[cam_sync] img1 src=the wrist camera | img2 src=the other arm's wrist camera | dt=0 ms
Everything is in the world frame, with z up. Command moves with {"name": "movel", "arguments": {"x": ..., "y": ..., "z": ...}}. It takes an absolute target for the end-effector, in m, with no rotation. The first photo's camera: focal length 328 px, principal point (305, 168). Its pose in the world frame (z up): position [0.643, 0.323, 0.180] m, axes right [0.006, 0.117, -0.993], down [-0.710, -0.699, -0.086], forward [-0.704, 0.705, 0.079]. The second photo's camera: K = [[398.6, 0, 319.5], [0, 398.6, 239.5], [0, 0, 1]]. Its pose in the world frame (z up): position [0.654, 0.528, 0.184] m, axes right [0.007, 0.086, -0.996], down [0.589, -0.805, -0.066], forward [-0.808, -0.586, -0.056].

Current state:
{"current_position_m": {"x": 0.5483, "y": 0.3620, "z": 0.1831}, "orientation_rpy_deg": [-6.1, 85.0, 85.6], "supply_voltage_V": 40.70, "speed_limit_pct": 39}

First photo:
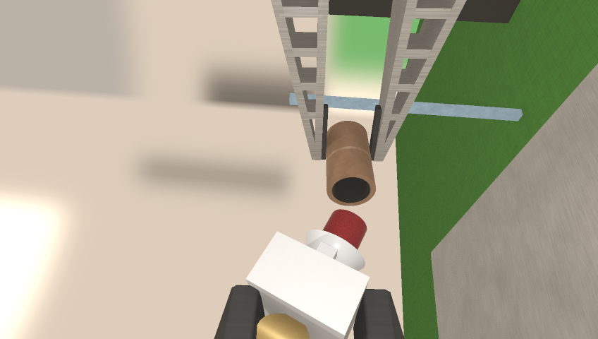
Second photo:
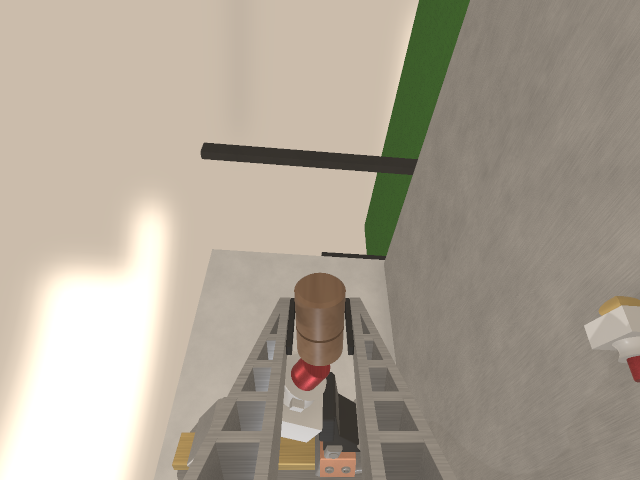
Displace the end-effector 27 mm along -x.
{"name": "movel", "arguments": {"x": 0.5213, "y": 0.3620, "z": 0.1831}}
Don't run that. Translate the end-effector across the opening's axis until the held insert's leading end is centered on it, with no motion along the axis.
{"name": "movel", "arguments": {"x": 0.5498, "y": 0.3621, "z": 0.1820}}
